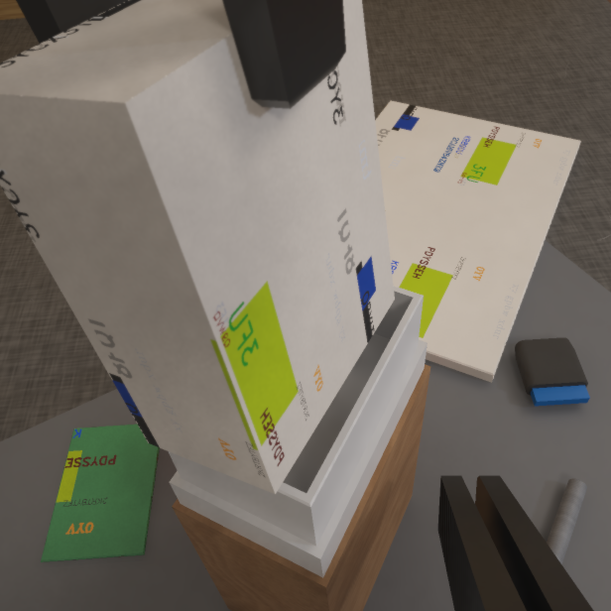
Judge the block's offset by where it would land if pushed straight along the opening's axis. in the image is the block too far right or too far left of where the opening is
too far left
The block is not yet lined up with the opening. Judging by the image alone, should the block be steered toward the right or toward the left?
Toward the right
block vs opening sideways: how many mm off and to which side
5 mm, left
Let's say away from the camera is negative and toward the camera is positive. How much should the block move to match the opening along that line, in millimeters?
-7 mm
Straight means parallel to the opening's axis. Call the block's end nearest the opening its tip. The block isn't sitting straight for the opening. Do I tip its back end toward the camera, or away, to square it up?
Toward
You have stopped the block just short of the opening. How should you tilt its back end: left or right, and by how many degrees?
Right, 5°
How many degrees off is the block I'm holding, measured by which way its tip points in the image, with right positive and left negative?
5°
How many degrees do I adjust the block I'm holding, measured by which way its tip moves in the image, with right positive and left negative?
-5°
